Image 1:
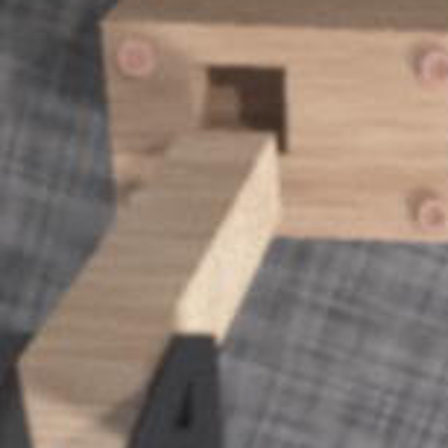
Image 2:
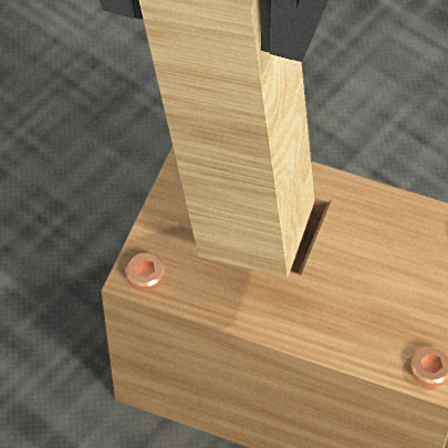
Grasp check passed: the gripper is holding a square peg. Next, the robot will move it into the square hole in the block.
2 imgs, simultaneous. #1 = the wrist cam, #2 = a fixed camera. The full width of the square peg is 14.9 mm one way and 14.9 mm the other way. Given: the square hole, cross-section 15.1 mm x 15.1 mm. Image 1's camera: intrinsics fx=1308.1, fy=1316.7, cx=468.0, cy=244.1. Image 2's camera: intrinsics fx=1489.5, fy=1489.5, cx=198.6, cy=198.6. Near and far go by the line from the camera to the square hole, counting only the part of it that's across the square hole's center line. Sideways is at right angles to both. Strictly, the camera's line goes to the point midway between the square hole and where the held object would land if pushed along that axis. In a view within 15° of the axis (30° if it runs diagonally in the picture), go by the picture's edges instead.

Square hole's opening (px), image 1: (238, 110)
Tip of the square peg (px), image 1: (231, 174)
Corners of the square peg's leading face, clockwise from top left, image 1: (181, 130), (273, 133), (280, 217), (191, 213)
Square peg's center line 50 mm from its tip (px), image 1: (133, 343)
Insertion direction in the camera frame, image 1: [0.00, -0.43, 0.90]
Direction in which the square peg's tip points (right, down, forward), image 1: [0.09, -0.48, 0.87]
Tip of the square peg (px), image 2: (257, 228)
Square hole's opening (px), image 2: (271, 221)
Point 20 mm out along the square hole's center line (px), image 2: (274, 153)
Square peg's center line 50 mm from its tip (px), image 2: (225, 33)
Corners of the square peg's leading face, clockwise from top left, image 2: (228, 181), (314, 200), (287, 278), (198, 256)
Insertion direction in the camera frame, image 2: [0.01, 0.55, 0.83]
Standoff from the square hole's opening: 0.9 cm
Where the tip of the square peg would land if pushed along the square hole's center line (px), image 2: (255, 257)
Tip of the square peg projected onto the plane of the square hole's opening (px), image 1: (240, 153)
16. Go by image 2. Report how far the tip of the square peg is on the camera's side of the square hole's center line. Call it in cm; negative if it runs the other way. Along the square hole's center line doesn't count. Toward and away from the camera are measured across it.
+0.7
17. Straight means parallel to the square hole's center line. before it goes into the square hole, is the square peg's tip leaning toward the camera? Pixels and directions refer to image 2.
no
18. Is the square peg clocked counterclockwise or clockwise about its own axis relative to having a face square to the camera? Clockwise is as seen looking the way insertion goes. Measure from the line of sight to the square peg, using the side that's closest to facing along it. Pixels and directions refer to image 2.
Clockwise
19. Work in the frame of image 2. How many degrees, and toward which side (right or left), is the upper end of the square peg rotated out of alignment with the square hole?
6° to the left
